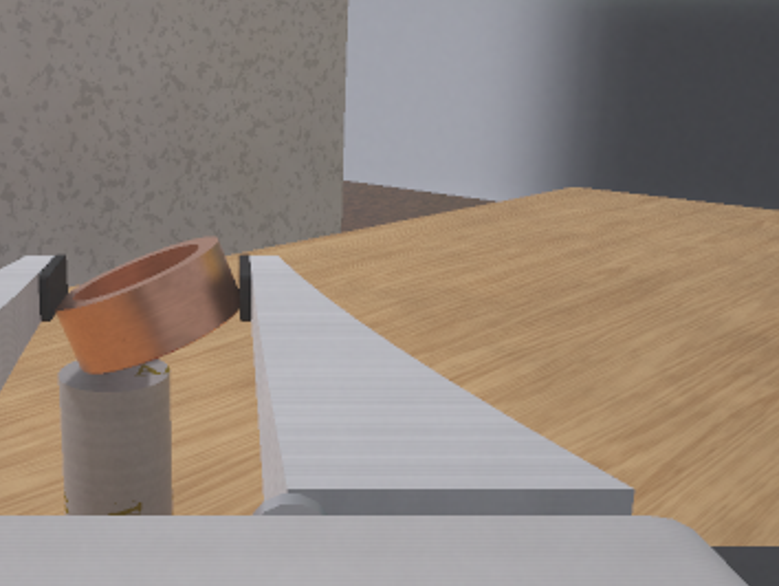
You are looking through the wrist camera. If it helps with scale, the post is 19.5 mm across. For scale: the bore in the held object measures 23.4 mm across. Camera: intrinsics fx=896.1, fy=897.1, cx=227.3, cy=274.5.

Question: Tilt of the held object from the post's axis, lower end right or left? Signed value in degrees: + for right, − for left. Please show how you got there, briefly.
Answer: Lower end at [162, 333]
10 mm back along its center line: [140, 281]
If it were straight, that would be at [161, 278]
The difference has a component of 21.2 px left
At about 5.83 px/mm, that's 21.2 / 5.83 = 3.6 mm
Its back end leans asin(3.6 / 10) = 21° that way, so its lower end points right
Answer: 21

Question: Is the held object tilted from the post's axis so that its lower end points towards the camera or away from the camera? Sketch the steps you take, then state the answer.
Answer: If it were straight, the held object would be seen about 72° from end-on
It's seen about 77° from end-on
Its back end leans 77 - 72 = 5° away from the camera, so its lower end points towards the camera
Answer: towards

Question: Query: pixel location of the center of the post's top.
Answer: [114, 371]

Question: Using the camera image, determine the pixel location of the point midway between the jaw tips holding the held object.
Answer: [153, 274]

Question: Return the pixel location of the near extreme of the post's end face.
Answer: [113, 392]

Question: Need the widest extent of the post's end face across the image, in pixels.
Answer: 111 px

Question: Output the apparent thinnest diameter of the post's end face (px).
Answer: 38 px

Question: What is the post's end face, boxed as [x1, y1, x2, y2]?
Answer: [58, 353, 170, 392]

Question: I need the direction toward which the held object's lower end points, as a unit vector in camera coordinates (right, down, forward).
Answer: [0.37, 0.91, 0.19]

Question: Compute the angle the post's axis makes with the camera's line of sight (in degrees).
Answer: 70 deg

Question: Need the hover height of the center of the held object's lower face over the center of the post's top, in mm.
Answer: 6.8 mm

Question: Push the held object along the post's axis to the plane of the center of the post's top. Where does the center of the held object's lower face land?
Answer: [163, 370]
